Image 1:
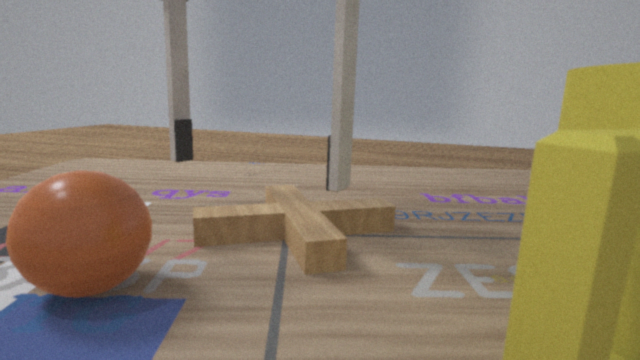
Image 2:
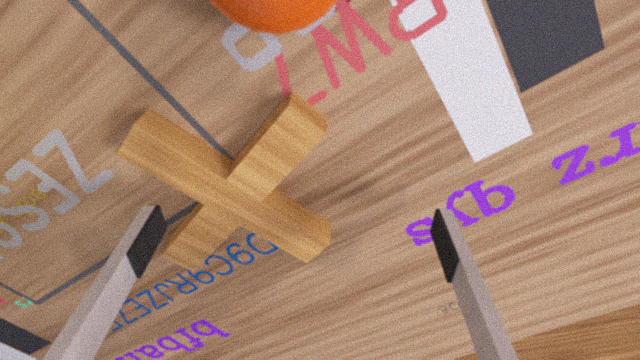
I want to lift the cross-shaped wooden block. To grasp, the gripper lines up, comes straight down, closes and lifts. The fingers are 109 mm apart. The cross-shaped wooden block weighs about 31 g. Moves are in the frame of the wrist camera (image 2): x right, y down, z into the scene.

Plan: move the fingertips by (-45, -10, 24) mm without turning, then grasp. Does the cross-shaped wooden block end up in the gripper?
Yes

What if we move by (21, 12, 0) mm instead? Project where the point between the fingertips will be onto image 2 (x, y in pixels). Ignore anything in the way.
(349, 247)

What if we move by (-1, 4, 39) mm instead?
(299, 217)

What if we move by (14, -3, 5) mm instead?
(332, 210)
